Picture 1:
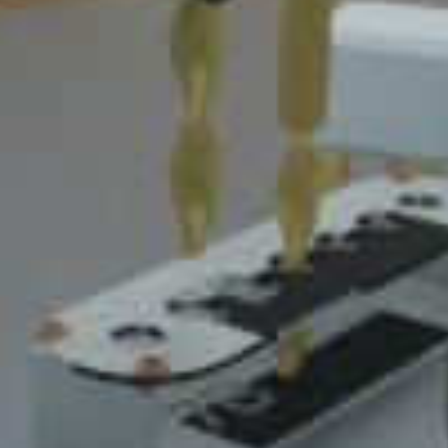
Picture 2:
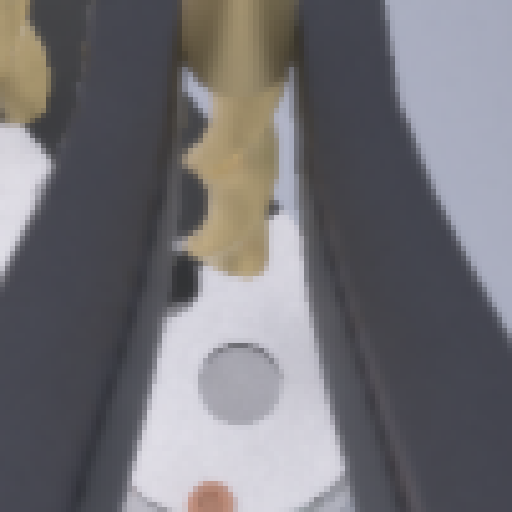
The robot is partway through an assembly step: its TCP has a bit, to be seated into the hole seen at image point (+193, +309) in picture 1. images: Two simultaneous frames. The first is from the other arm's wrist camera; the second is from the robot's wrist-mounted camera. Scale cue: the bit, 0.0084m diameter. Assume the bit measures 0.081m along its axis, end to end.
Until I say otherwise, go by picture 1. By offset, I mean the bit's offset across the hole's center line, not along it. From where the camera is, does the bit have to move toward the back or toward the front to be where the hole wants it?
back
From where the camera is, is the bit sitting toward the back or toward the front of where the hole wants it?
front
